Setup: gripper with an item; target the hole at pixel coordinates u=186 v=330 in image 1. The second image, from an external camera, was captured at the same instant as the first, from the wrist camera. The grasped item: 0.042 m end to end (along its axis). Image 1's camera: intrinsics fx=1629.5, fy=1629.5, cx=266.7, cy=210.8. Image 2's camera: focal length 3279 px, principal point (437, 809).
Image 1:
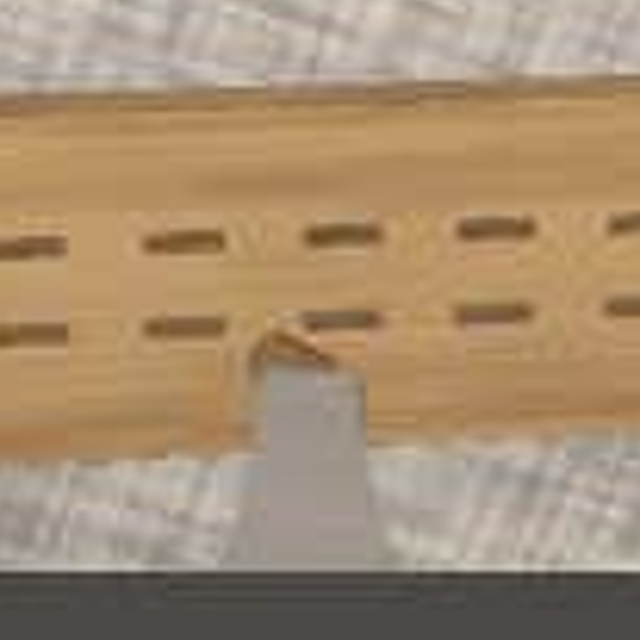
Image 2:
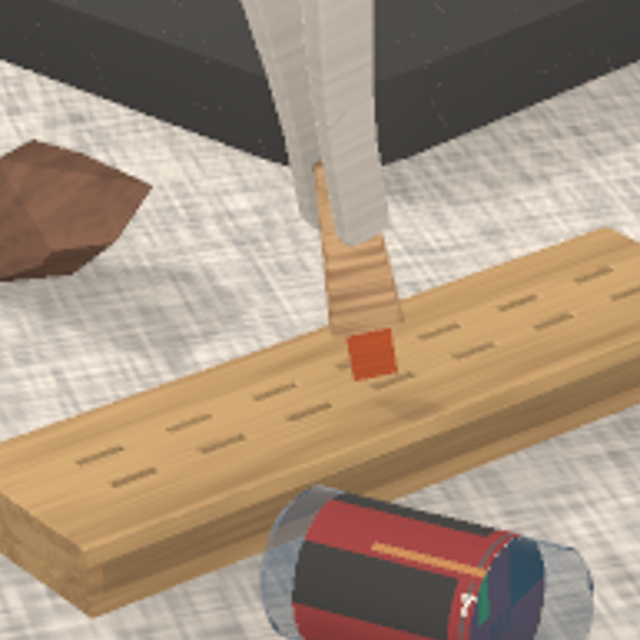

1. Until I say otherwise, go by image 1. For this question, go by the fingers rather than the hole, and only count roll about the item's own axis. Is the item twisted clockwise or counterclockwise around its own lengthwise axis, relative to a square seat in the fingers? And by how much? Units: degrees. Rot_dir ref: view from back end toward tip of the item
28° clockwise

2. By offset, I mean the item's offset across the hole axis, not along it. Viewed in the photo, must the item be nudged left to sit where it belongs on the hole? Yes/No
Yes

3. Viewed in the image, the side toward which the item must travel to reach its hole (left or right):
Left

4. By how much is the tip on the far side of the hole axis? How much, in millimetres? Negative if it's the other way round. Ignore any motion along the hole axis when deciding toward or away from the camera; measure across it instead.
5.2

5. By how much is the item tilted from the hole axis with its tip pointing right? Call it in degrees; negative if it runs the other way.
5

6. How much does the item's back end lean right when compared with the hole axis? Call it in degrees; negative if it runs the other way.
-5

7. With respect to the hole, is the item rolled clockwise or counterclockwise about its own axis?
clockwise

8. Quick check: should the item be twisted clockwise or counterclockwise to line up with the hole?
counterclockwise
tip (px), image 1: (303, 348)
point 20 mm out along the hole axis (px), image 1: (198, 392)
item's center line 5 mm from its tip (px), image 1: (304, 361)
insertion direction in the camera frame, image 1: [-0.11, -0.27, 0.96]
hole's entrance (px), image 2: (309, 410)
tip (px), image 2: (375, 375)
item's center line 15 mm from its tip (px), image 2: (362, 301)
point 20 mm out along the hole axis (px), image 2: (303, 309)
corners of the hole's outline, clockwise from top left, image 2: (284, 415), (326, 400), (334, 404), (292, 420)
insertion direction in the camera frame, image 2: [0.03, 0.83, 0.56]
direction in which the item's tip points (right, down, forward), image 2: [0.14, 0.81, 0.56]
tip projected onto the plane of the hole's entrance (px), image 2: (376, 391)
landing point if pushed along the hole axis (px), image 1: (299, 339)
